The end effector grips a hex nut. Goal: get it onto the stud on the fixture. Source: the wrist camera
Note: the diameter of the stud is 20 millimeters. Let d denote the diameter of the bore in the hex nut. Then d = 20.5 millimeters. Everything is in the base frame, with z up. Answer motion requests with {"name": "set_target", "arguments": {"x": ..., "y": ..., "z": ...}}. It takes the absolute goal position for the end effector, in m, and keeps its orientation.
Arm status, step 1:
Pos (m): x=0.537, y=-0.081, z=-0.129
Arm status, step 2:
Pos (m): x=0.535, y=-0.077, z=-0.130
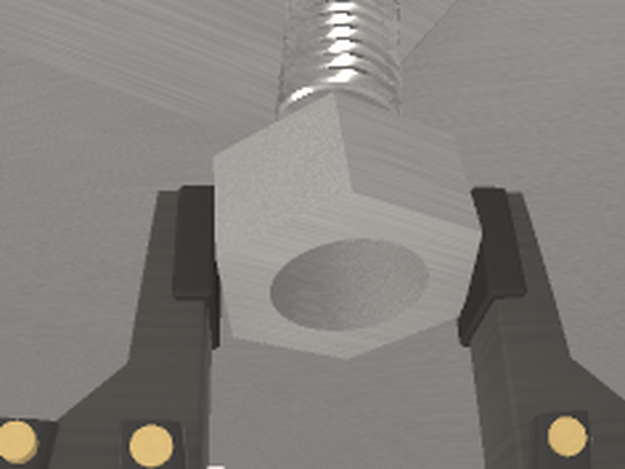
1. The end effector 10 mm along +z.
{"name": "set_target", "arguments": {"x": 0.535, "y": -0.077, "z": -0.120}}
